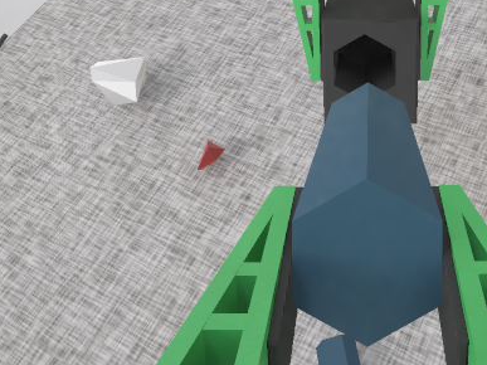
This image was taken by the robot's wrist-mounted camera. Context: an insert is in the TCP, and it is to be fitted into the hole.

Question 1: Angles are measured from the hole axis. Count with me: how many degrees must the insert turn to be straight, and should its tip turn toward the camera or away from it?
12 degrees, toward the camera.

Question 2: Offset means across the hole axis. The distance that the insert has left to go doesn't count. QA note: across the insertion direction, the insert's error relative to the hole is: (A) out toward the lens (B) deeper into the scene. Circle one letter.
A

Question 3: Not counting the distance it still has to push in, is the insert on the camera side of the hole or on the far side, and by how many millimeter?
On the camera side, 2.7 mm.

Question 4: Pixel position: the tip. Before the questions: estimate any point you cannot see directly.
(368, 123)

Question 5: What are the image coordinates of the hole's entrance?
(364, 68)

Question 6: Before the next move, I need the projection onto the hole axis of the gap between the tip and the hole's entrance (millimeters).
60.0 mm

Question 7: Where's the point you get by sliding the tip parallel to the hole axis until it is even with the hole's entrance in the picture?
(367, 62)

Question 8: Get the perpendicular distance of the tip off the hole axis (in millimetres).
3.0 mm
